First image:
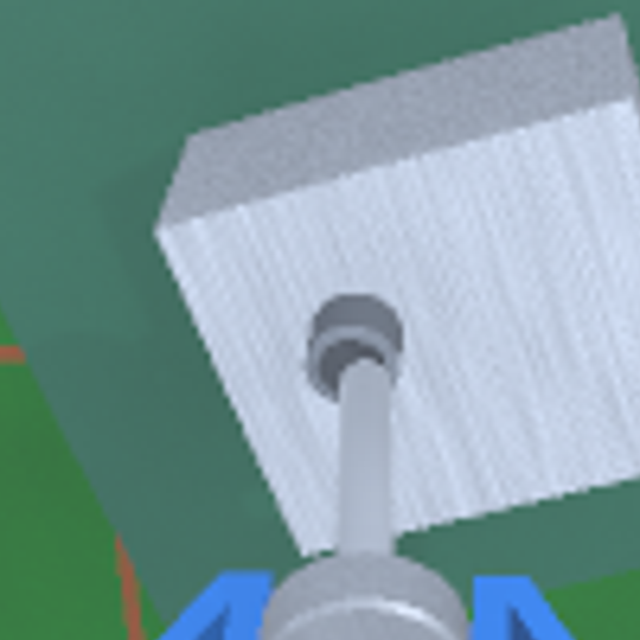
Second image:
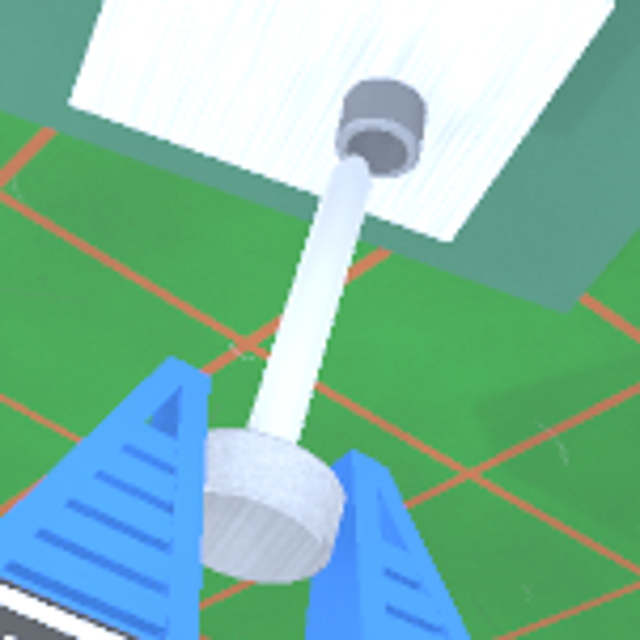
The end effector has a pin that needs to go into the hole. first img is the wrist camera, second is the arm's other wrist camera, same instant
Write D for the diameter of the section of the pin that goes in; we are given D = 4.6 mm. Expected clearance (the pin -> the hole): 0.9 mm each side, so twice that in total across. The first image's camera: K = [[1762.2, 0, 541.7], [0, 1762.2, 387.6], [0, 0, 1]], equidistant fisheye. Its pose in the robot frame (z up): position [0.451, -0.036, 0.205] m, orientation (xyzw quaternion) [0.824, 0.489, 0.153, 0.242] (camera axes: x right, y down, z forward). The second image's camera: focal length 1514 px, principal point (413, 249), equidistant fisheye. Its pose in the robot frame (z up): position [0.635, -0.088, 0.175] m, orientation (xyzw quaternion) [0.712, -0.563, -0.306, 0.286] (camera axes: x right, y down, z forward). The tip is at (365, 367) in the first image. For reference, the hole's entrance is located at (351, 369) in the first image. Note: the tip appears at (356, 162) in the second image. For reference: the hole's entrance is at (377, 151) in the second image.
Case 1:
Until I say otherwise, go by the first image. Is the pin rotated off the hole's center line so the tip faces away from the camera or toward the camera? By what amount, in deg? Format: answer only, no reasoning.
3° away
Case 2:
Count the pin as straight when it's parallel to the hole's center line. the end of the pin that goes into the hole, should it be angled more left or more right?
right
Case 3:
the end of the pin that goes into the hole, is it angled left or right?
left
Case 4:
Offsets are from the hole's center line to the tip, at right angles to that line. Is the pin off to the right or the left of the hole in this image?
The right
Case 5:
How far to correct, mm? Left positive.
1.3 mm
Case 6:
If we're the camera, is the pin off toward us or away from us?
toward us
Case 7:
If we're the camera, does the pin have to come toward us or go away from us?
away from us
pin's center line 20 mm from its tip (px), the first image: (365, 488)
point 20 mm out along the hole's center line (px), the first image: (334, 496)
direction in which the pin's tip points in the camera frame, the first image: [-0.08, -0.51, 0.86]
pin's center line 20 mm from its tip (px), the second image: (310, 310)
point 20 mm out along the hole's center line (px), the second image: (349, 301)
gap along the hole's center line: 0.17 cm
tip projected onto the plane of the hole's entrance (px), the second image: (358, 150)
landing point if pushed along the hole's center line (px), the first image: (367, 358)
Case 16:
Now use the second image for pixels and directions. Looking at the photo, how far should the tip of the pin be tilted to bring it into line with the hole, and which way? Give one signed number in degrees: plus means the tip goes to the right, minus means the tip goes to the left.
-5°
